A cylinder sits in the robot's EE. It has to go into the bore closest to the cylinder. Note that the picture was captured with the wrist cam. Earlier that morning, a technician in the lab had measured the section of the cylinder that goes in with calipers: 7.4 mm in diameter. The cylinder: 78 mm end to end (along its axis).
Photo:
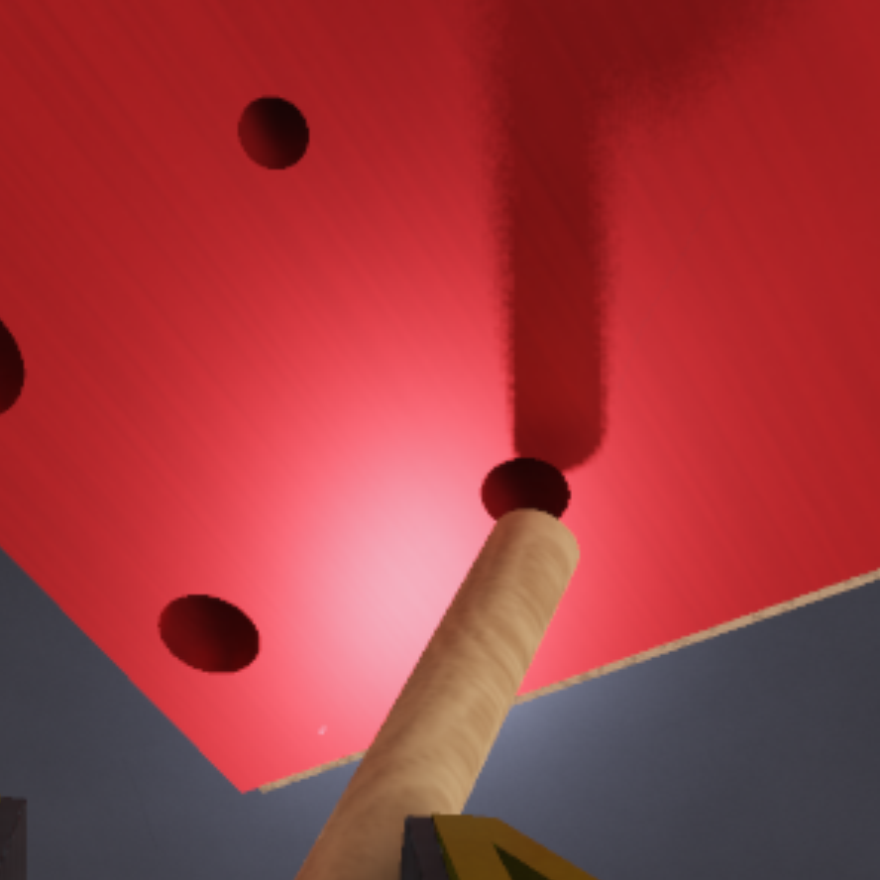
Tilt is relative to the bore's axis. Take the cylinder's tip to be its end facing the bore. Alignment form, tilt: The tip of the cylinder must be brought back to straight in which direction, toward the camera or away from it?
The tip must be brought back 2° away from the camera.
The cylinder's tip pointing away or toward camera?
toward
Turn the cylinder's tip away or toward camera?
away
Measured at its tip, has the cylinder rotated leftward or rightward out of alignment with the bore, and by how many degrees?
Rightward, 14°
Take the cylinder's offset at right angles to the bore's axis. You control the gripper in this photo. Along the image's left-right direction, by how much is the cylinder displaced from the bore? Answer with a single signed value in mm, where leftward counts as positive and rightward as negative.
-1.4 mm
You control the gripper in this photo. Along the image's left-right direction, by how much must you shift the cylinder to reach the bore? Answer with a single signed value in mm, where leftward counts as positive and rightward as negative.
+1.4 mm
